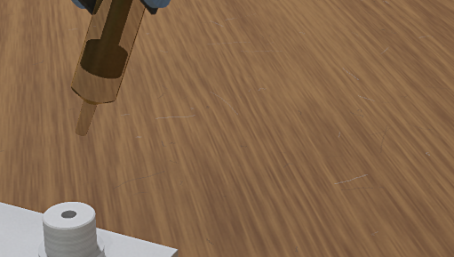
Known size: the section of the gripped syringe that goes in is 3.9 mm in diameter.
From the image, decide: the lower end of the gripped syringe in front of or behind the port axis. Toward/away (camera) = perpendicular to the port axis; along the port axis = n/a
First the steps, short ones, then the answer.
Bottom at (80, 133), port at (68, 214)
Gap along the axis ≈ 28.8 mm
Pushed straight in, it lands at (86, 224)
Its miss has a component of 11.9 px toward the viewer
Scale that way ≈ 1.81 px/mm
Offset = 11.9 / 1.81 = 6.6 mm
Final answer: In front

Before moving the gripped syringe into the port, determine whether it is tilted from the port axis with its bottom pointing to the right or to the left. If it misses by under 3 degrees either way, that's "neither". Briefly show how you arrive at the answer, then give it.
Bottom at (80, 133)
30 mm back along its center line: (111, 34)
If it were straight, that would be at (73, 29)
The difference has a component of 37.2 px to the right
At about 3.83 px/mm, that's 37.2 / 3.83 = 9.7 mm
Its tail end leans asin(9.7 / 30) = 19° that way, so its bottom points to the left
Final answer: Left

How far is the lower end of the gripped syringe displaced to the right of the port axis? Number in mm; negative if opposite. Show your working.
Bottom at (80, 133), port at (68, 214)
Gap along the axis ≈ 28.8 mm
Pushed straight in, it lands at (86, 224)
Its miss has a component of 17.2 px to the right
Scale that way ≈ 3.53 px/mm
Offset = 17.2 / 3.53 = 4.9 mm
Final answer: 4.9

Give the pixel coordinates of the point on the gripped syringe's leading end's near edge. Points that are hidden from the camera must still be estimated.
(80, 135)

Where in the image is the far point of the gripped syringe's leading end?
(80, 130)

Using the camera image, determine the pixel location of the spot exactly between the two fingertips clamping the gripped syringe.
(130, 1)

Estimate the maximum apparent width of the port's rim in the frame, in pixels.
16

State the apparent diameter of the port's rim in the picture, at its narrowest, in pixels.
8

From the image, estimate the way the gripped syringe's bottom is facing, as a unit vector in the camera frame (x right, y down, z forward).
[-0.32, 0.89, 0.32]

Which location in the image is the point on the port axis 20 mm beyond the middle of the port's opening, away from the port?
(64, 152)

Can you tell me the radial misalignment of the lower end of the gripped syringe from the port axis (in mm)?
8.2
